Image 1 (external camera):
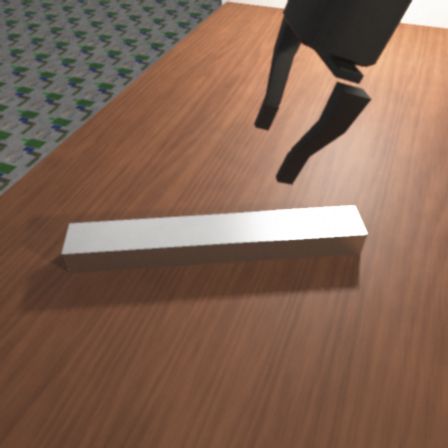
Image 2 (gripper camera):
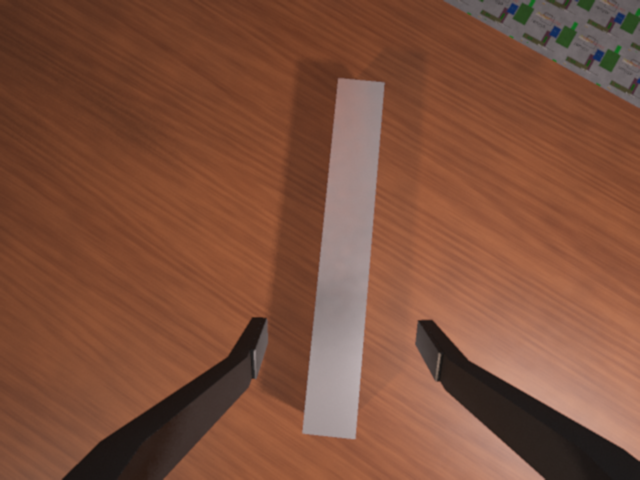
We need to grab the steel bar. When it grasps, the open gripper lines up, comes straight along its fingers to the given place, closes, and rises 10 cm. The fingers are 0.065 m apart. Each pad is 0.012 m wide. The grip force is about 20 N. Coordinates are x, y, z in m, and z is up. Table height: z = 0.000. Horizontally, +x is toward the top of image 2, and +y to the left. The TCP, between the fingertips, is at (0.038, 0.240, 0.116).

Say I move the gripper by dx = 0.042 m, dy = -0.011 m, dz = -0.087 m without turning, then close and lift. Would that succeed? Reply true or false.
false

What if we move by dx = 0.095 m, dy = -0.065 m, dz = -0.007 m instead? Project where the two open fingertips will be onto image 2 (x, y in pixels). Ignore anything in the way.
(404, 131) and (534, 132)

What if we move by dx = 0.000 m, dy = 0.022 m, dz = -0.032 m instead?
(239, 317) and (355, 318)

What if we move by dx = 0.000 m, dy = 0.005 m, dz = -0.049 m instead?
(275, 312) and (380, 313)

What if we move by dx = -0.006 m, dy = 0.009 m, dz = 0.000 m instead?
(247, 344) and (396, 346)

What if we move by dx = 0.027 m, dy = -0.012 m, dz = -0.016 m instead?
(298, 267) and (426, 269)

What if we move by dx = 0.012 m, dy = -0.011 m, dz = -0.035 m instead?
(299, 293) and (413, 295)

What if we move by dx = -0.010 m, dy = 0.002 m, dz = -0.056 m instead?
(281, 327) and (382, 328)

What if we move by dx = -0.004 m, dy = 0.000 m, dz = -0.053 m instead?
(283, 318) and (386, 319)
